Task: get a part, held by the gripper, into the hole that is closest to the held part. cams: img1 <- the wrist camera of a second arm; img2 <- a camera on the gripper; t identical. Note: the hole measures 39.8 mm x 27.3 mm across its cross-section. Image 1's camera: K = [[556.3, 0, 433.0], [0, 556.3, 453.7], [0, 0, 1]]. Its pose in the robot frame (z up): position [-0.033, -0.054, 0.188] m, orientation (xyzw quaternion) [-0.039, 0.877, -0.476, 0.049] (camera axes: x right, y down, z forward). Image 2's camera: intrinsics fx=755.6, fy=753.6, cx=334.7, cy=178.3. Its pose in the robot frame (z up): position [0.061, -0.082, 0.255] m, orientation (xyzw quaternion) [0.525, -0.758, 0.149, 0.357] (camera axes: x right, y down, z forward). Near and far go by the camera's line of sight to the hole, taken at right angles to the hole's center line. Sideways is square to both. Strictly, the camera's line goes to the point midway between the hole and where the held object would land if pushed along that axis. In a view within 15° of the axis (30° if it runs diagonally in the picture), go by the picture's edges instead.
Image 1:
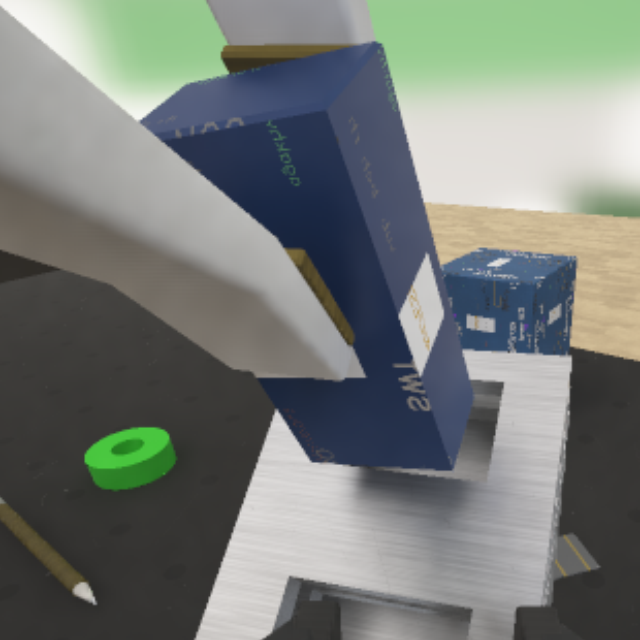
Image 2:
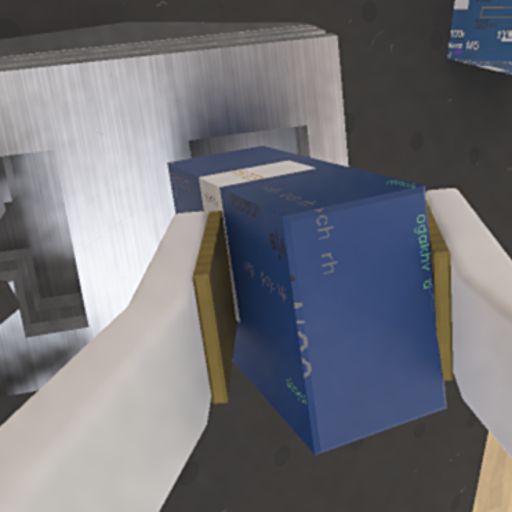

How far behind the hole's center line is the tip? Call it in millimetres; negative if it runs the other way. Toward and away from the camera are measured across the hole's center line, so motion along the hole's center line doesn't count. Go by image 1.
-5.7

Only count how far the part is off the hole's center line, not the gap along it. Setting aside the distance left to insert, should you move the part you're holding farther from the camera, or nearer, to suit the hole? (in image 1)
Farther
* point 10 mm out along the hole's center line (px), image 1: (408, 402)
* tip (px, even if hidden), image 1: (394, 431)
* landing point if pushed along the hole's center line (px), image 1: (404, 451)
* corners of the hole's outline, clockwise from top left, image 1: (357, 371), (504, 382), (486, 482), (329, 463)
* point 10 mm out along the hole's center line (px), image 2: (263, 228)

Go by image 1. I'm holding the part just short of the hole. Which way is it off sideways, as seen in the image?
Left.

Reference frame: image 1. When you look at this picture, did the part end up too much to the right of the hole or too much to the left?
left
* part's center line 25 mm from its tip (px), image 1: (356, 347)
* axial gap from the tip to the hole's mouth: 10.6 mm
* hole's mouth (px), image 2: (258, 214)
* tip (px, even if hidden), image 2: (226, 228)
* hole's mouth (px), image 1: (417, 422)
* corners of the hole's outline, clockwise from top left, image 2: (188, 140), (307, 125), (322, 281), (211, 300)
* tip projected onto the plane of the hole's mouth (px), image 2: (223, 213)

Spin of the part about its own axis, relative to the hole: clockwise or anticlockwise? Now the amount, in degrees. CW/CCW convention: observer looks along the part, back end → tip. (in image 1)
0°

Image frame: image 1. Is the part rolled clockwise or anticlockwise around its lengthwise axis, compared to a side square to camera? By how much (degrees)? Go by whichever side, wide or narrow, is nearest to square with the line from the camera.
clockwise, 35°
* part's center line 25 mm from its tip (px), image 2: (263, 252)

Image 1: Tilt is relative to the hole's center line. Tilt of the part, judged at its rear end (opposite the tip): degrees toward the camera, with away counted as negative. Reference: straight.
-15°

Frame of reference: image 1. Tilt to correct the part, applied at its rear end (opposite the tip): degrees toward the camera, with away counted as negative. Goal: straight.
15°
